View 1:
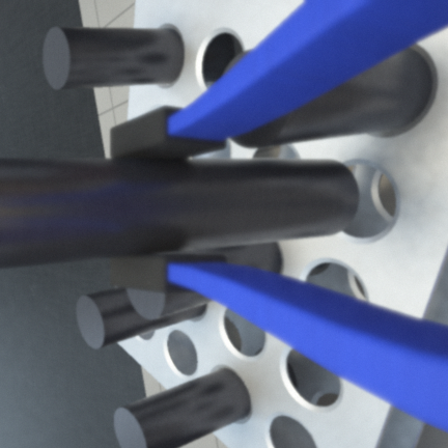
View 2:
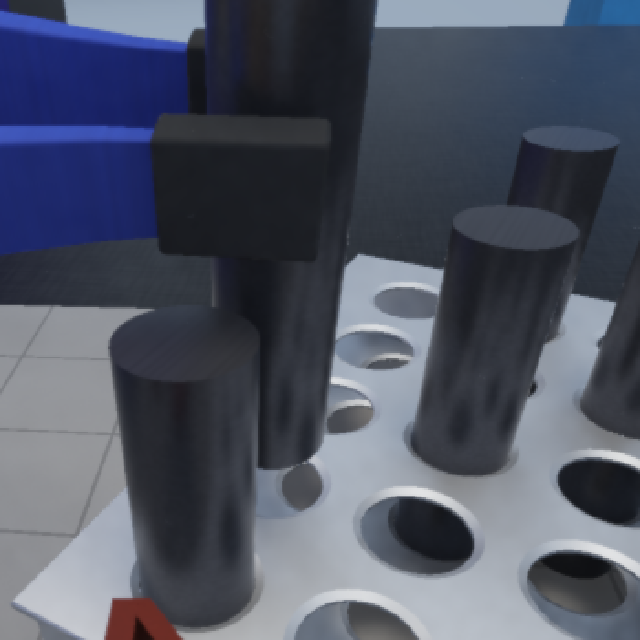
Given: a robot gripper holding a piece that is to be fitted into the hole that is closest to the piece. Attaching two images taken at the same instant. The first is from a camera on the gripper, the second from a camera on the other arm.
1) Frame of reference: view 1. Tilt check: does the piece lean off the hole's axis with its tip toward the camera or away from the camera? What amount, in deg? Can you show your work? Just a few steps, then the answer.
Tip at (323, 197)
50 mm back along its center line: (175, 205)
If it were straight, that would be at (179, 228)
The difference has a component of 0.0 px away from the camera
At about 2.77 px/mm, that's 0.0 / 2.77 = 0.0 mm
Its back end leans asin(0.0 / 50) = 0° that way
Answer: 0°

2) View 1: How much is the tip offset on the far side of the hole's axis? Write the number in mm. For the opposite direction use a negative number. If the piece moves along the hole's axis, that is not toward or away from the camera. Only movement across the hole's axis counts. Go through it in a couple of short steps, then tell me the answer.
View 1: tip at (323, 197), hole at (356, 202)
View 2: tip at (269, 430), hole at (272, 478)
Let g be the gap along the axis, d the offset away from view 1's camera, and s the offset downward in view 1
s ≈ -3.2 mm
In view 1 it looks 7.6 mm out along the axis: 0.57 g + 0.82 d + 0.01 s = 7.6
In view 2 it looks 9.4 mm out along the axis: 0.75 g + 0.05 d + 0.66 s = 9.4
Solving: g = 15.4 mm, d = -1.4 mm
Answer: -1.4

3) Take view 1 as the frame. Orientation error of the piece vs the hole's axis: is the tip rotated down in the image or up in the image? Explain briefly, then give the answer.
Tip at (323, 197)
50 mm back along its center line: (175, 205)
If it were straight, that would be at (179, 228)
The difference has a component of 23.5 px up in the image
At about 4.36 px/mm, that's 23.5 / 4.36 = 5.4 mm
Its back end leans asin(5.4 / 50) = 6° that way, so its tip points down in the image
Answer: Down
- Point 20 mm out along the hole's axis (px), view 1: (310, 212)
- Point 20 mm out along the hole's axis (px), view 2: (275, 401)
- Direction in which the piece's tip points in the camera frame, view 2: [0.04, 0.71, 0.70]
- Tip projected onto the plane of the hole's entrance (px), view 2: (267, 488)
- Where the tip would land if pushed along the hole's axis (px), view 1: (358, 190)

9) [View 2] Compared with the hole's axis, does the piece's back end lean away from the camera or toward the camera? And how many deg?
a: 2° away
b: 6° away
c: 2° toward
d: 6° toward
d

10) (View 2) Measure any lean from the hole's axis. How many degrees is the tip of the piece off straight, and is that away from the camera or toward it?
6°, away from the camera
